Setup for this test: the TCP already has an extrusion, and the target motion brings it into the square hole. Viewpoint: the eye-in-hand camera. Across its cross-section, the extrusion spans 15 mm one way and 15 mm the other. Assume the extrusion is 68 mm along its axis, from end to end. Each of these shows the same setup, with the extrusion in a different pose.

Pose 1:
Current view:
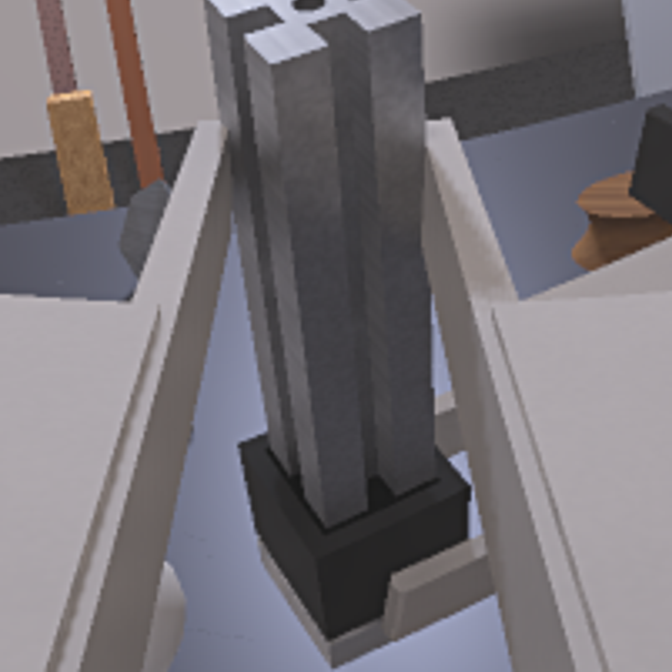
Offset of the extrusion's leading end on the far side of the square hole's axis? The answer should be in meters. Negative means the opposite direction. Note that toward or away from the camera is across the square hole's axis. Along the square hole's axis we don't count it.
0.000

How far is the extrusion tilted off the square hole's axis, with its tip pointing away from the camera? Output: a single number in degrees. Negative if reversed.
0
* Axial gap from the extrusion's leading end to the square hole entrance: 0.001 m

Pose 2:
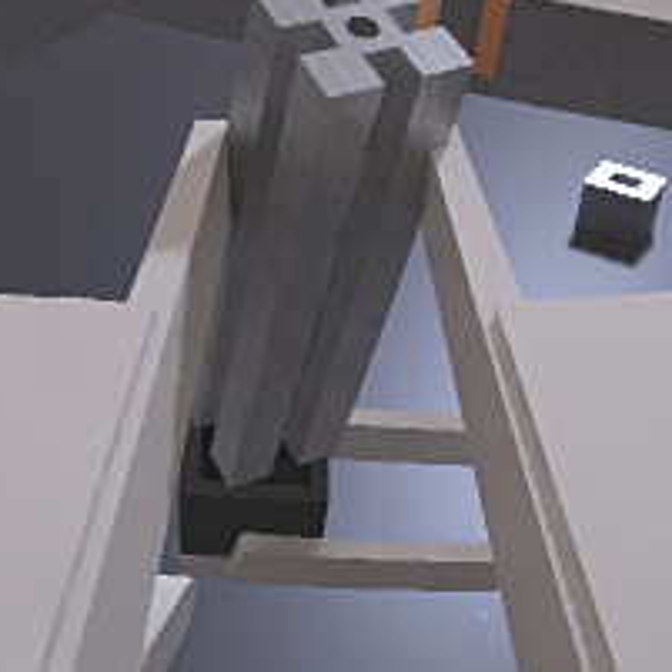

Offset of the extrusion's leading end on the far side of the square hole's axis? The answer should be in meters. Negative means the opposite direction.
-0.011

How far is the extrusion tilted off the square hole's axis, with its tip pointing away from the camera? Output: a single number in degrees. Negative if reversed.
0
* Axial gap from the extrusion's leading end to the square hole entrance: 0.022 m

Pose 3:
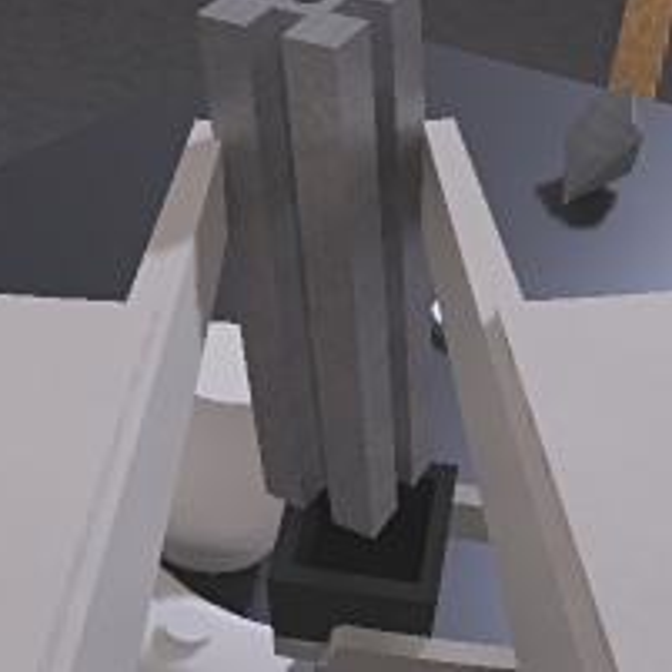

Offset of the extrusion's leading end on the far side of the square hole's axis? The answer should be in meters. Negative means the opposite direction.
0.001

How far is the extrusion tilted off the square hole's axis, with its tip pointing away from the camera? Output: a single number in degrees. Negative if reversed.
-11
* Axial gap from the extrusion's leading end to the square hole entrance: 0.010 m

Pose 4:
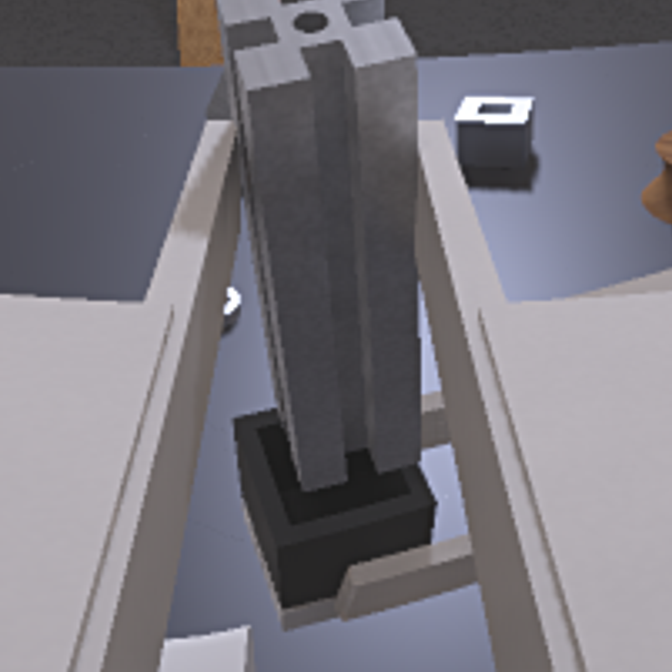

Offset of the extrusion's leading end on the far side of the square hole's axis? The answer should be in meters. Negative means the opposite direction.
0.001

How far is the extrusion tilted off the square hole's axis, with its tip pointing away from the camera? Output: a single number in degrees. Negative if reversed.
0
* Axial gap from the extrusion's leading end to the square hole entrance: 0.007 m

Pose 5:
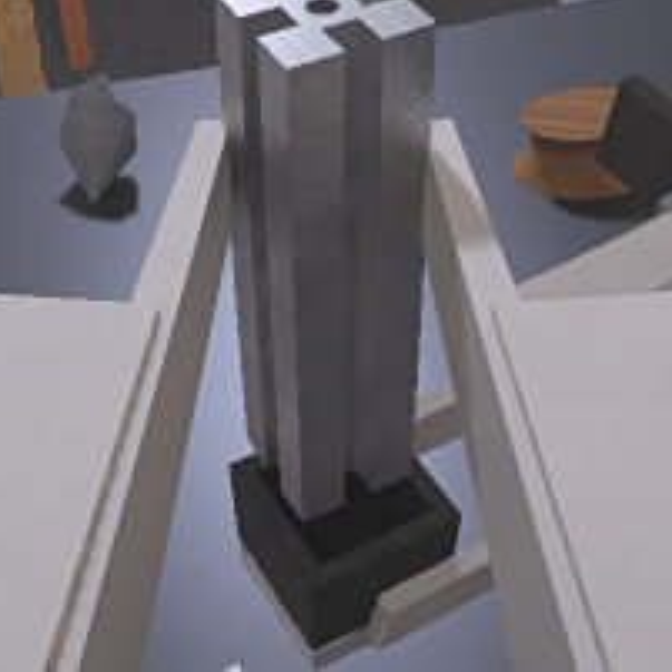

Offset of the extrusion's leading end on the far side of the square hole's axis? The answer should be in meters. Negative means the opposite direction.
0.003

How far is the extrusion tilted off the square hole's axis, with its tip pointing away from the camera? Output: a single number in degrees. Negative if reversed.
-6
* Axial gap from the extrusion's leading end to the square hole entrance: 0.003 m

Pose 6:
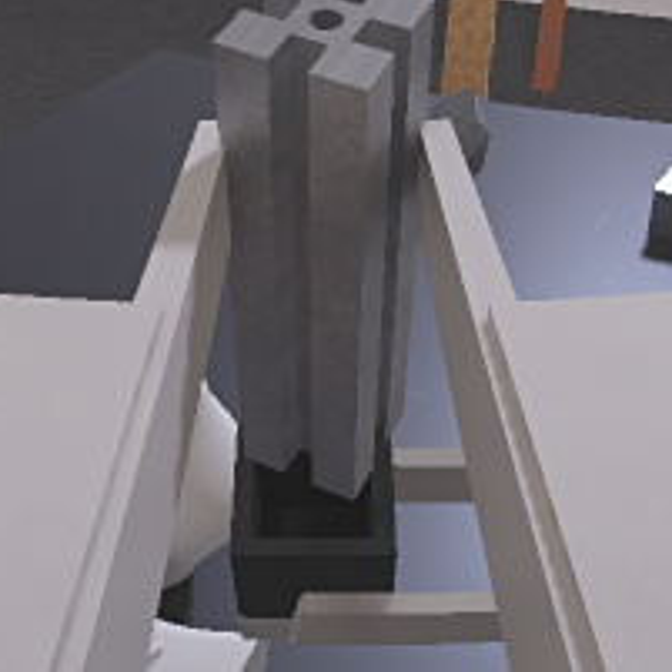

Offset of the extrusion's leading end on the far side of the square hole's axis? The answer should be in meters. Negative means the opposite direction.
0.001

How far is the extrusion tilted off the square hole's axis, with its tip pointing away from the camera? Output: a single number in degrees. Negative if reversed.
0
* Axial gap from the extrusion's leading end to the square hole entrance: 0.012 m

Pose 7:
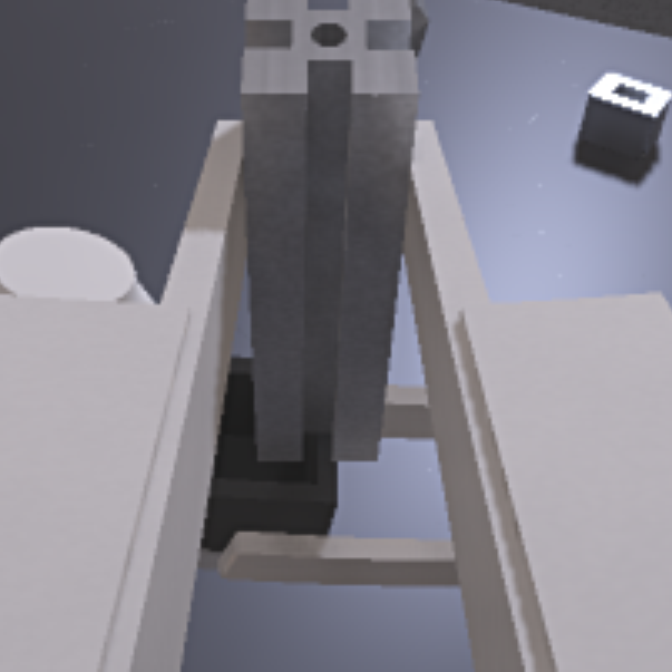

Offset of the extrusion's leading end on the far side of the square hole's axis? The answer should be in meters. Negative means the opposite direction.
0.003

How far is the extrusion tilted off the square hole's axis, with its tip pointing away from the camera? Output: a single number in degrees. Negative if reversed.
-2
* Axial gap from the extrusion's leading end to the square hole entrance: 0.002 m

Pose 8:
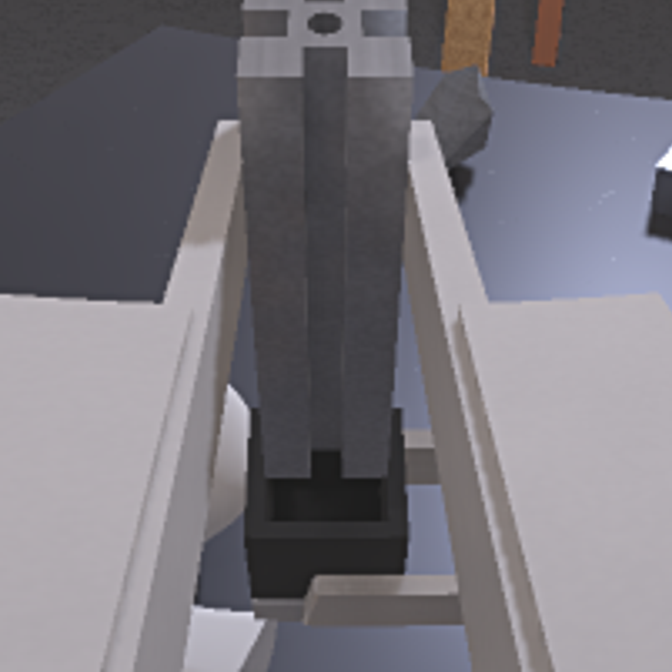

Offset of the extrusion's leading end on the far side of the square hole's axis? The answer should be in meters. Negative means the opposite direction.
0.000

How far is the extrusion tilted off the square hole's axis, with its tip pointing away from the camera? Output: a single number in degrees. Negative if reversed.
0
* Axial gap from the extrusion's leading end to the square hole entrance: 0.011 m
